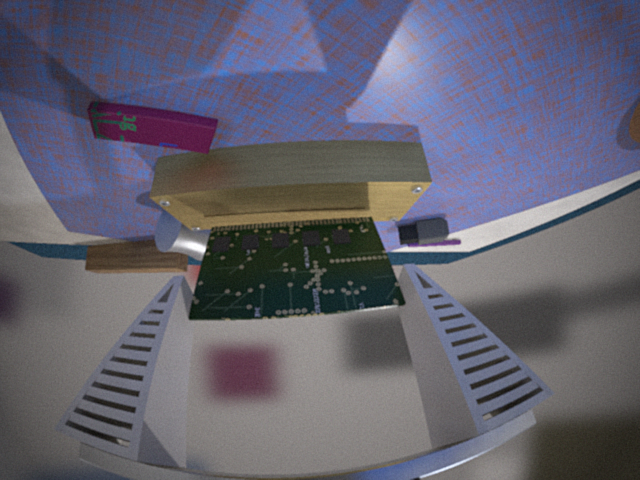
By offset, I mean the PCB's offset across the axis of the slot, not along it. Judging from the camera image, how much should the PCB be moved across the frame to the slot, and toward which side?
5 mm toward the left
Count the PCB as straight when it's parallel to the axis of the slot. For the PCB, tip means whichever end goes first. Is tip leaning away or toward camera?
away
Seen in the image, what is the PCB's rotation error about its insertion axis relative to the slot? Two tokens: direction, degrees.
clockwise 2
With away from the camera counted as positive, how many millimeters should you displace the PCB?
-3 mm
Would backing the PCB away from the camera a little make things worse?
Yes
